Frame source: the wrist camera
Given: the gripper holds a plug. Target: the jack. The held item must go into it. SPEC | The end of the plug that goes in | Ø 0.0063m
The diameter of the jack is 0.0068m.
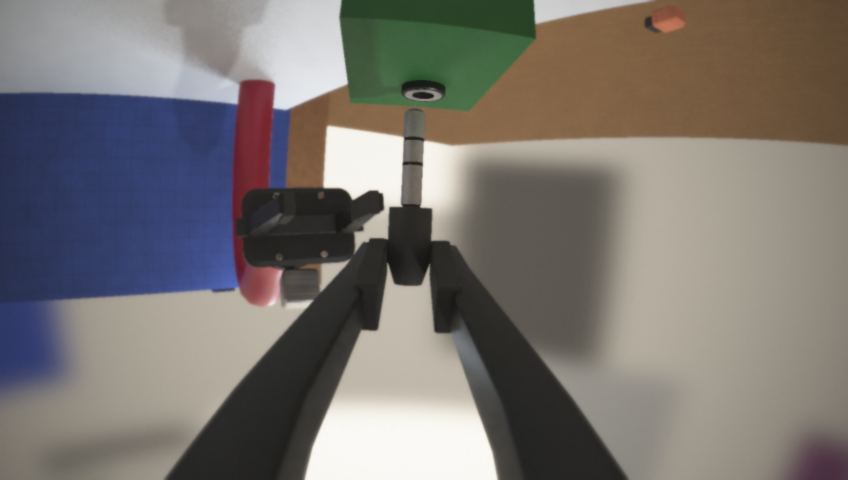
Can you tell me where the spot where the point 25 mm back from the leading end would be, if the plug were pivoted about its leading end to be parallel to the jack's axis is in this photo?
(411, 191)
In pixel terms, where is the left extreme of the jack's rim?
(412, 95)
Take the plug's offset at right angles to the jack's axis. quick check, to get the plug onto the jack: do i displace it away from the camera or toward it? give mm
toward the camera, 2 mm
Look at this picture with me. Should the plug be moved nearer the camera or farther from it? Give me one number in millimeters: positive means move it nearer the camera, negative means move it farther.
+2 mm
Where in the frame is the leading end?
(415, 110)
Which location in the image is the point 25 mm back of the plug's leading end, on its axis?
(411, 191)
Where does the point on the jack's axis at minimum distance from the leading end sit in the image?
(422, 109)
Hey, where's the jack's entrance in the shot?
(423, 95)
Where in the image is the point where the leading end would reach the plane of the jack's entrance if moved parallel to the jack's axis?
(415, 97)
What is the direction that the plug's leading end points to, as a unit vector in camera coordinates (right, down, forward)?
[0.04, -1.00, -0.03]
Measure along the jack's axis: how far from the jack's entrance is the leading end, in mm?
4 mm
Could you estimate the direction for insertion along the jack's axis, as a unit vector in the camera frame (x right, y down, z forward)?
[0.04, -1.00, -0.03]
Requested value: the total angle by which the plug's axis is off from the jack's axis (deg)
0°
